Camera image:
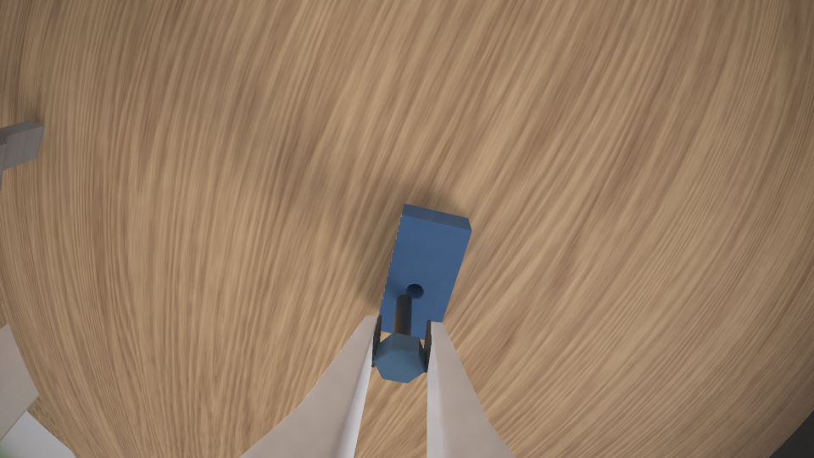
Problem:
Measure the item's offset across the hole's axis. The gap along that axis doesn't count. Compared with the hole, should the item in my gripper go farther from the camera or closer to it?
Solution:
It should go closer to the camera.

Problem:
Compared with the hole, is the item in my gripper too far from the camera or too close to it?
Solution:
It's too far from the camera.

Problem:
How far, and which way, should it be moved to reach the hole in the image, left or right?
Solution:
3.7 mm right

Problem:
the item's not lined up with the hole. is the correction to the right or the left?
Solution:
to the right

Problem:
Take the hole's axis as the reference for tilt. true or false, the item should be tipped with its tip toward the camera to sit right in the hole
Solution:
false

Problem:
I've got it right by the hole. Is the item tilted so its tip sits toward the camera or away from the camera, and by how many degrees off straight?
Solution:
Tip toward the camera, 1.6°

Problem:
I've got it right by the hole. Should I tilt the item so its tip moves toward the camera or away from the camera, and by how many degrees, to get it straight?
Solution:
Tip away from the camera, 1.6°
